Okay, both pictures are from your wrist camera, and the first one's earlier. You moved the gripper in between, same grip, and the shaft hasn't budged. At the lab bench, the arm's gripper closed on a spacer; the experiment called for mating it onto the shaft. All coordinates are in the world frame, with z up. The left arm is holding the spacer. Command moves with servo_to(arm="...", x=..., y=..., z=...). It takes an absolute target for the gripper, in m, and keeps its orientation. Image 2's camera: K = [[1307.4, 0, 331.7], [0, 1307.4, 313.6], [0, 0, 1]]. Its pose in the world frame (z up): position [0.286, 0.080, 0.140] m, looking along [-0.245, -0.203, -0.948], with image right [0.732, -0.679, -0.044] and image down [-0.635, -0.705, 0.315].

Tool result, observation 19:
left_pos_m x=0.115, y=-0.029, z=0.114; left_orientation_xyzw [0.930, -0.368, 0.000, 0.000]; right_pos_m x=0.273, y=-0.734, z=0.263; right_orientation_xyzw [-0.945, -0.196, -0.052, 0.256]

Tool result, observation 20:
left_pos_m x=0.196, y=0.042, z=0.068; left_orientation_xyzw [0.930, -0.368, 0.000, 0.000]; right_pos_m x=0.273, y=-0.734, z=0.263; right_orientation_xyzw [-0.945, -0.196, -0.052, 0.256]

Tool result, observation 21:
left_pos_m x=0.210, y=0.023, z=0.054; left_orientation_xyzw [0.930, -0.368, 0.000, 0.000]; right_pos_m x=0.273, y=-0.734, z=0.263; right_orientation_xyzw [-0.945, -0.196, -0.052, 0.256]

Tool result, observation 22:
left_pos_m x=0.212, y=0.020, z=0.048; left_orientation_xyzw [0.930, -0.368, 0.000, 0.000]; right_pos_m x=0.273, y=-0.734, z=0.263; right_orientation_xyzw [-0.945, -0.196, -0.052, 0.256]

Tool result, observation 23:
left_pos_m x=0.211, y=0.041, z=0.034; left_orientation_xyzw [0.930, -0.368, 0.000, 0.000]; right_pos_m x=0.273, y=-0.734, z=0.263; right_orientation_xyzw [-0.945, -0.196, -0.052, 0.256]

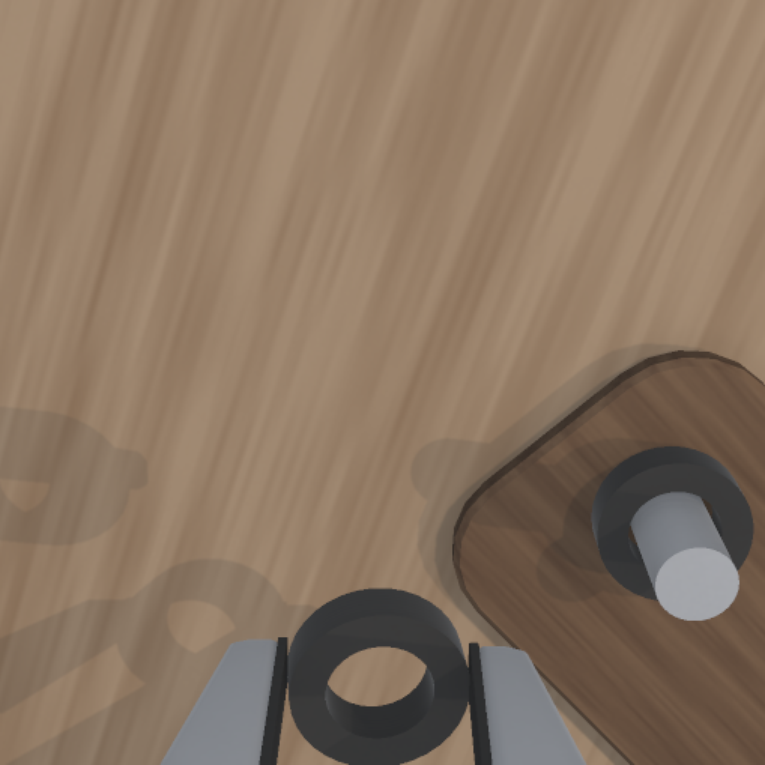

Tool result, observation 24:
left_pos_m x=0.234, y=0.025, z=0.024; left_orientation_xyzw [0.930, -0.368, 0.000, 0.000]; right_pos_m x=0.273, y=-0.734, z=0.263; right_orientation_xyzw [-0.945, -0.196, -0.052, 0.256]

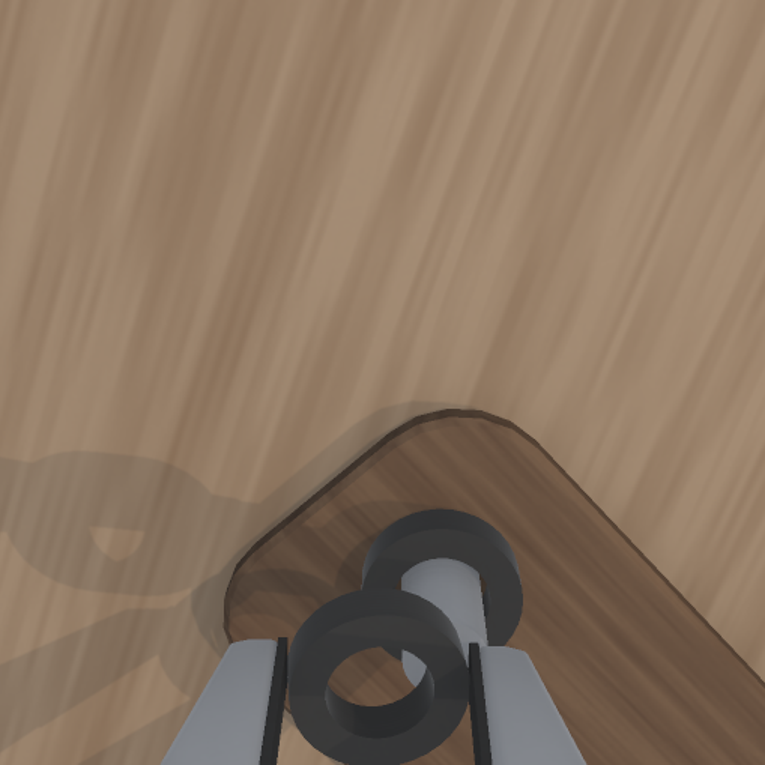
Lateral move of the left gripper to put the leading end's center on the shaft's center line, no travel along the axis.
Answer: servo_to(arm="left", x=0.239, y=0.020, z=0.024)
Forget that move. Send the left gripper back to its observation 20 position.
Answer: servo_to(arm="left", x=0.196, y=0.042, z=0.068)
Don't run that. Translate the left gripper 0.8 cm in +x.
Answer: servo_to(arm="left", x=0.242, y=0.025, z=0.024)
